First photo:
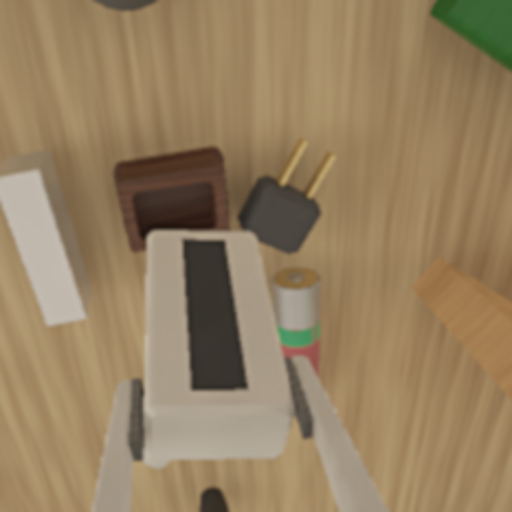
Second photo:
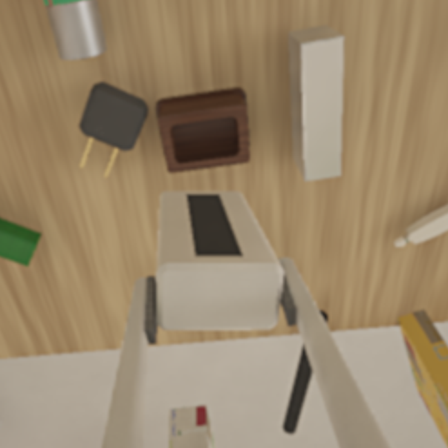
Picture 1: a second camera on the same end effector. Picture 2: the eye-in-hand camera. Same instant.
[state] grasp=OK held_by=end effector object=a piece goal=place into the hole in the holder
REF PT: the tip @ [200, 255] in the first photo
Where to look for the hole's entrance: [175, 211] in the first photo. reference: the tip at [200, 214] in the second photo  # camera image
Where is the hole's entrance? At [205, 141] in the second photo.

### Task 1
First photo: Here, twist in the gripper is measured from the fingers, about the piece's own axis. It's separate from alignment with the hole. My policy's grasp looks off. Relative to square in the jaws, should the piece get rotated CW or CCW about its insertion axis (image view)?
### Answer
CCW

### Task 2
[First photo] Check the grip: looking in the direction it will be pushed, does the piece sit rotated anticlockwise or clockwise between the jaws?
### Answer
It sits rotated clockwise between the jaws.

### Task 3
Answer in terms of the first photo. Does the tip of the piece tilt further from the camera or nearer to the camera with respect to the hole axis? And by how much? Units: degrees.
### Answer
11° nearer

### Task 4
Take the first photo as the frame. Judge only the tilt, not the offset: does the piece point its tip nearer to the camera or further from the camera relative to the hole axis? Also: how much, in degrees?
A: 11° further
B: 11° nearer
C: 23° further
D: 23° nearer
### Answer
B

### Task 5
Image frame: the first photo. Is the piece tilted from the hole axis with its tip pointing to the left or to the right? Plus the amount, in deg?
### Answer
4° right

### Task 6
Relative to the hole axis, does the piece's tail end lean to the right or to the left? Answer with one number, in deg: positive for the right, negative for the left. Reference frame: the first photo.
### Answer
-4

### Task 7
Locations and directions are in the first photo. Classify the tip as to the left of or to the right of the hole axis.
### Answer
right

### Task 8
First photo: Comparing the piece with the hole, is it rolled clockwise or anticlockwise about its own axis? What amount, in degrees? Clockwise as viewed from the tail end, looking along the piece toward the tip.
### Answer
10° clockwise

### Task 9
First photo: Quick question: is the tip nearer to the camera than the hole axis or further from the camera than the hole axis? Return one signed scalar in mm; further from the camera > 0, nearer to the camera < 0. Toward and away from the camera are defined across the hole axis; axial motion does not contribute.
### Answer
-5.9

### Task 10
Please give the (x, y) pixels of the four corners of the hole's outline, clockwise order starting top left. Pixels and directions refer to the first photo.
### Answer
[130, 193], [213, 179], [218, 228], [139, 241]

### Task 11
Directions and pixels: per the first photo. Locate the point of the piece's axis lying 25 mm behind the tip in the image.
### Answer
[206, 314]

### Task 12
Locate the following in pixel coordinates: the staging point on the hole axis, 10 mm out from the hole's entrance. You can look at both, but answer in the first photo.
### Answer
[177, 221]

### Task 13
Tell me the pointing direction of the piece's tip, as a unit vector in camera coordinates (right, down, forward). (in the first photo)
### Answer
[-0.04, -0.71, 0.70]

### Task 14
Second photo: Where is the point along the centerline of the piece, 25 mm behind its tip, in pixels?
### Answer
[206, 240]

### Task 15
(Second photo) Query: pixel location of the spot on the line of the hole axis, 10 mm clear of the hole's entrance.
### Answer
[206, 149]

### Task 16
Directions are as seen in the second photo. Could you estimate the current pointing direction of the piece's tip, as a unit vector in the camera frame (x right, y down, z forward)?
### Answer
[-0.05, -0.39, 0.92]

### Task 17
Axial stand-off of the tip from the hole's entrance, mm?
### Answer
54.4 mm

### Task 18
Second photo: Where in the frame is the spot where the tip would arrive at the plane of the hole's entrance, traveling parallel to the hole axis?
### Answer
[196, 154]

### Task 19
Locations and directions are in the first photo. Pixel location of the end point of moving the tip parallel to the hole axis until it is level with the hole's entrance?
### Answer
[186, 193]
